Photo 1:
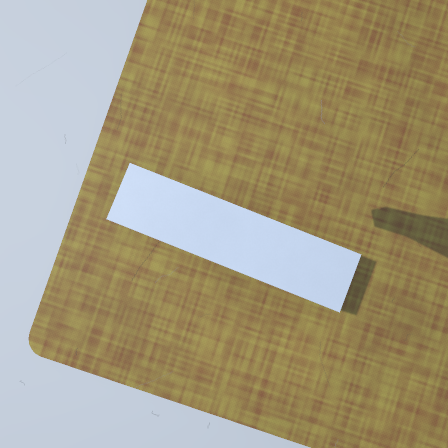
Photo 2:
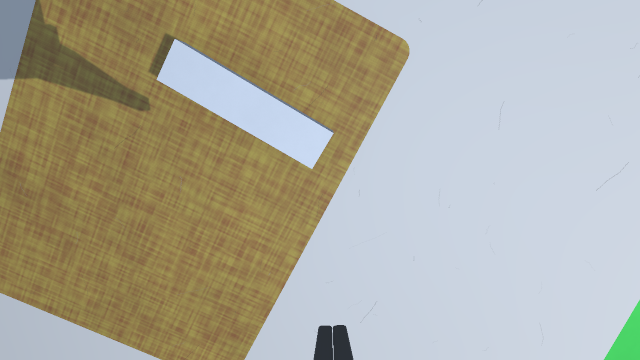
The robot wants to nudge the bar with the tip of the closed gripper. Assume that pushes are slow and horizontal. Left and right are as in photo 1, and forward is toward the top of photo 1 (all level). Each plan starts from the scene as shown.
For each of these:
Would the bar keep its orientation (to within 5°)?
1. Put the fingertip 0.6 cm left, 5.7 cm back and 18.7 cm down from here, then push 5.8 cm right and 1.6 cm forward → No.
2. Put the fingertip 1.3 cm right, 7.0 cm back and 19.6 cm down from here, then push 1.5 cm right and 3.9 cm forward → No.
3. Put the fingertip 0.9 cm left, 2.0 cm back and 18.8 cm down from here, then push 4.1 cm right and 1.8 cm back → Yes.
